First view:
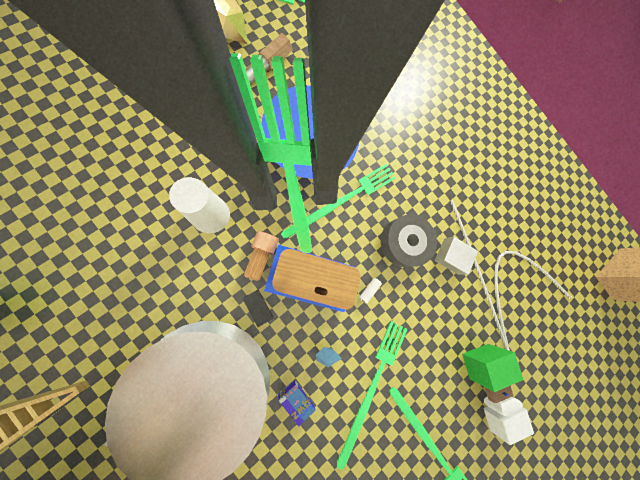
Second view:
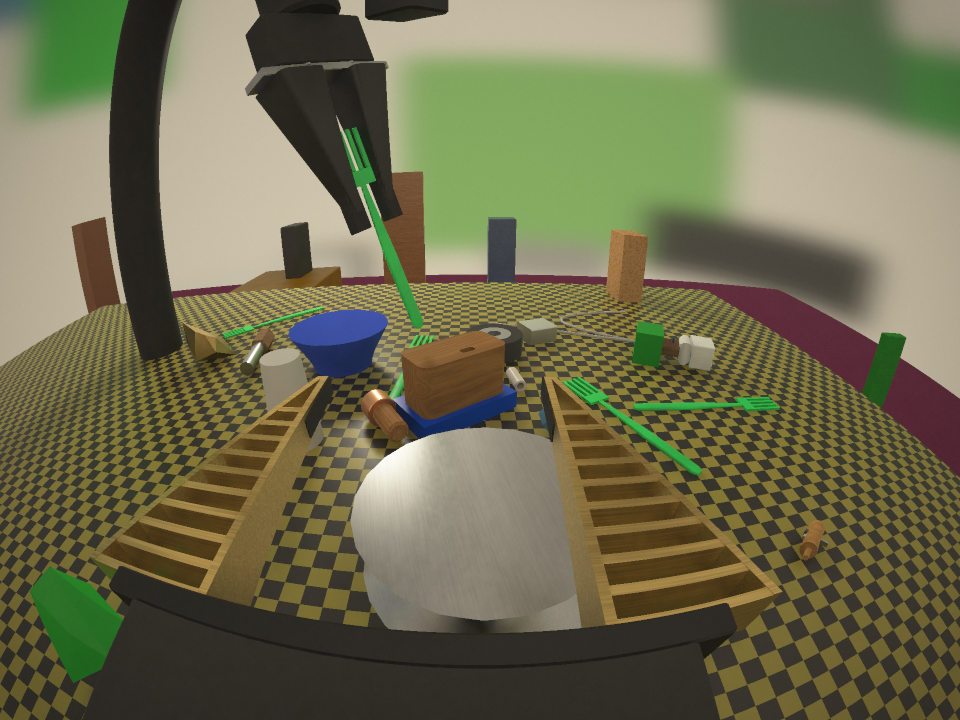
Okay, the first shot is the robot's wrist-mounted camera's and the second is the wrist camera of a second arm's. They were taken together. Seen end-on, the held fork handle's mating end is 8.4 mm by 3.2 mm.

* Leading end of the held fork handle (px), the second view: (419, 327)
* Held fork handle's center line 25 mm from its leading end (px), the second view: (405, 292)
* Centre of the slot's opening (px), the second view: (467, 349)

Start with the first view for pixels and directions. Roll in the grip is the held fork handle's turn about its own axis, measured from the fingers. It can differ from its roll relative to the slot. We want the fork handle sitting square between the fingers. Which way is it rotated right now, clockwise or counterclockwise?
Right now it's rotated clockwise, by 13°.

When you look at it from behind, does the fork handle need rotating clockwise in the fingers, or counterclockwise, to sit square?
counterclockwise

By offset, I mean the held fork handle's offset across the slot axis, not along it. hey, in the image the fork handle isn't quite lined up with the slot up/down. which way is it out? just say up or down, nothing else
up
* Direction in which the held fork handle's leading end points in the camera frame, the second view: [0.32, 0.86, 0.40]

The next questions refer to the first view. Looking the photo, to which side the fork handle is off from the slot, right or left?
Left

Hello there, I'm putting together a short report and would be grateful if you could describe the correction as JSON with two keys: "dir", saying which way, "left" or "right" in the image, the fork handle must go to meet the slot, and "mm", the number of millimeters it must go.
{"dir": "right", "mm": 13.0}
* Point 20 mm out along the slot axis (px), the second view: (467, 320)
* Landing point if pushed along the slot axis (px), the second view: (420, 345)
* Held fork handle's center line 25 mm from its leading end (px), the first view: (303, 238)
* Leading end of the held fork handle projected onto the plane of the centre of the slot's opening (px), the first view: (304, 253)
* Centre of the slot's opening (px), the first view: (321, 291)
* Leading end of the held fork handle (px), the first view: (306, 251)
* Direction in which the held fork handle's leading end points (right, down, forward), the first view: [0.02, 0.39, 0.92]
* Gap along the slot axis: 12.7 mm

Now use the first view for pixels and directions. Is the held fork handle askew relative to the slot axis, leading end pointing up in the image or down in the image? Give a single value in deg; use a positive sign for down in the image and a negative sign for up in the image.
15

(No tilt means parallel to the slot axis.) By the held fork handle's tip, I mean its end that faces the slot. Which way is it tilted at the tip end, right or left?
right
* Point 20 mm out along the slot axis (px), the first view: (326, 292)

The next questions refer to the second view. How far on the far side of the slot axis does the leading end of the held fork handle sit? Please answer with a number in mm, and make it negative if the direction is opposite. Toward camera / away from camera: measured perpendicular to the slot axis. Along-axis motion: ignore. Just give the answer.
10.3

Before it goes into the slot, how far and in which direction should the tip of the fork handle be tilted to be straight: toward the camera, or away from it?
2° away from the camera

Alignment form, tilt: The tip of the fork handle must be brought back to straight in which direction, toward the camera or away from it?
The tip must be brought back 2° away from the camera.

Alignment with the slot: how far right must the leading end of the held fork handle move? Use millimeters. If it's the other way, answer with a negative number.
30.5
